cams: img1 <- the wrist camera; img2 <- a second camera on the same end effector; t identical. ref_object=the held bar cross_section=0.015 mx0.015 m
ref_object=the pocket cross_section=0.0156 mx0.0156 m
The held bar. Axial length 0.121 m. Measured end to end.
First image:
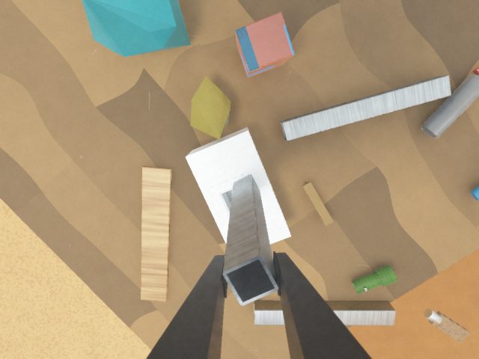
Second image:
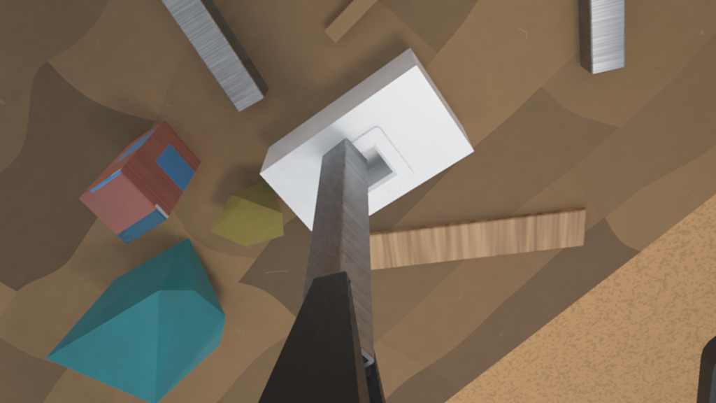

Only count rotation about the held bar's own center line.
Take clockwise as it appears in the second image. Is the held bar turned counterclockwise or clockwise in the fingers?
counterclockwise
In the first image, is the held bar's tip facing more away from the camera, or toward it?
away
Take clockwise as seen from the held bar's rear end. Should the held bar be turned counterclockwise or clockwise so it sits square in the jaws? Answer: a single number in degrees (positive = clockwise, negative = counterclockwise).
24
